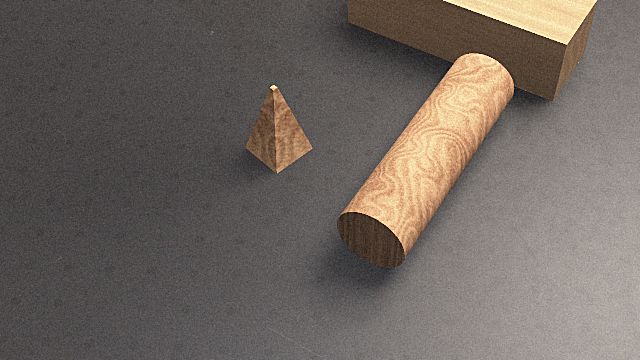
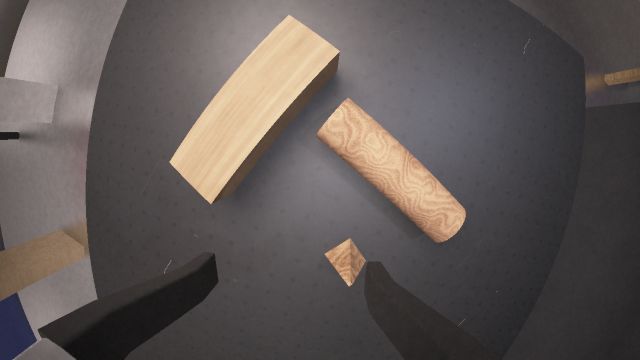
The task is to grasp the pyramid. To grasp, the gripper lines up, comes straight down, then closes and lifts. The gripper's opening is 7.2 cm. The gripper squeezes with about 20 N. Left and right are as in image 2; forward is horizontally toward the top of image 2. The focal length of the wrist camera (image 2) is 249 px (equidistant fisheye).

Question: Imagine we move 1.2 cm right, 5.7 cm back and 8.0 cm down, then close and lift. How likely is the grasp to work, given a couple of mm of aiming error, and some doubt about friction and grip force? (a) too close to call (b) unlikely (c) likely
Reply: b

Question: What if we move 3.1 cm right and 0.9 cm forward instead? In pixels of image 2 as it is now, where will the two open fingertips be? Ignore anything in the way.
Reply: (276, 257) and (429, 257)

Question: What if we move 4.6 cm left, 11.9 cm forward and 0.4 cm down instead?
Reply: (146, 46) and (266, 25)

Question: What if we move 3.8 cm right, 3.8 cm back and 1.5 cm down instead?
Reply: (298, 317) and (418, 314)

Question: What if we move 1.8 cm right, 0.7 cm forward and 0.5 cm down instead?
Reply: (251, 254) and (401, 258)
